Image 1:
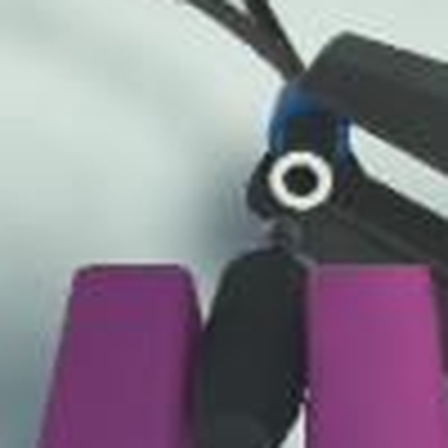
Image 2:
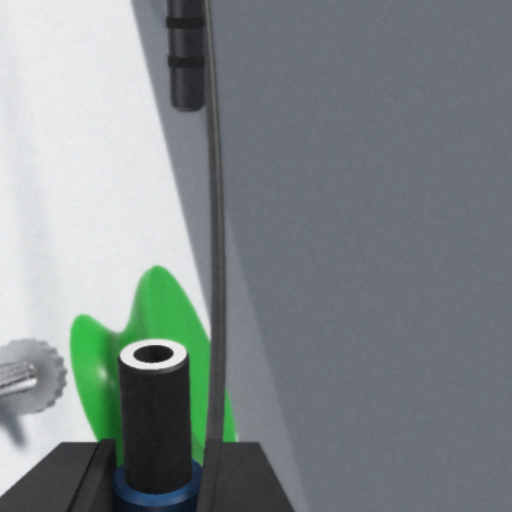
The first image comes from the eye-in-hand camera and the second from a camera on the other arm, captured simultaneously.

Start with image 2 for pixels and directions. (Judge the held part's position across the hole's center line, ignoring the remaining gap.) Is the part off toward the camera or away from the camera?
away from the camera

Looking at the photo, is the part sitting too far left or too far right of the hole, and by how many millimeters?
Too far right, 4.2 mm

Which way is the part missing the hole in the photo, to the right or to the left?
It's missing it to the right.

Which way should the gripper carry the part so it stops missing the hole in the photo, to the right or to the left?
It should carry it to the left.
